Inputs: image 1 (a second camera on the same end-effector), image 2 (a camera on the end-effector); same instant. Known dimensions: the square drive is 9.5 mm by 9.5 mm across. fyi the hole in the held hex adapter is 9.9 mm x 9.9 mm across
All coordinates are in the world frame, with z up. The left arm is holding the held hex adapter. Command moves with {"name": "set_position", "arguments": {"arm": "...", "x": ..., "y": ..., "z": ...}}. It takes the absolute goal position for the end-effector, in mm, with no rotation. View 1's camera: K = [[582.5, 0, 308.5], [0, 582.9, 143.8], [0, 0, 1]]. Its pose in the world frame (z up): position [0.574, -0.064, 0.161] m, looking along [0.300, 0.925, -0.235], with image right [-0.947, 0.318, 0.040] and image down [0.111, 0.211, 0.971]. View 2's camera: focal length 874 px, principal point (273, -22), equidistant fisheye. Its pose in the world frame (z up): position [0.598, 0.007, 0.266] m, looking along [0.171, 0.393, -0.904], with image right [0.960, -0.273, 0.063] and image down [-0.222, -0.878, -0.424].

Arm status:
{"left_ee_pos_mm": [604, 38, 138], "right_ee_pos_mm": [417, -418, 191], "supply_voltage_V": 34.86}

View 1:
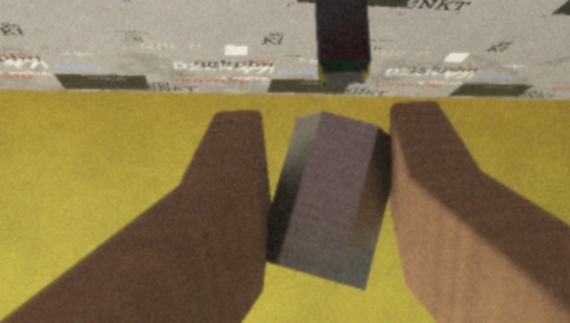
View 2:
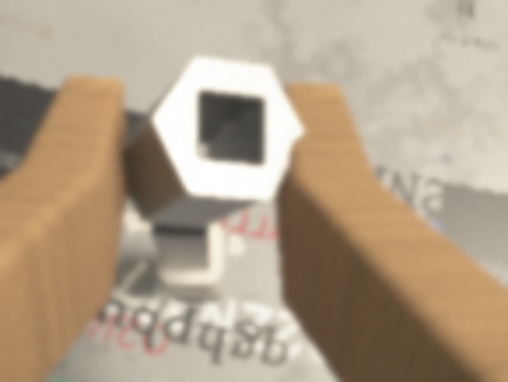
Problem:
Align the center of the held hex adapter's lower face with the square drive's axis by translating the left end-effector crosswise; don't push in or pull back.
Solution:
{"name": "set_position", "arguments": {"arm": "left", "x": 603, "y": 34, "z": 138}}
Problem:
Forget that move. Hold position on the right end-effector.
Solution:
{"name": "set_position", "arguments": {"arm": "right", "x": 417, "y": -418, "z": 191}}
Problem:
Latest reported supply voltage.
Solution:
34.86 V
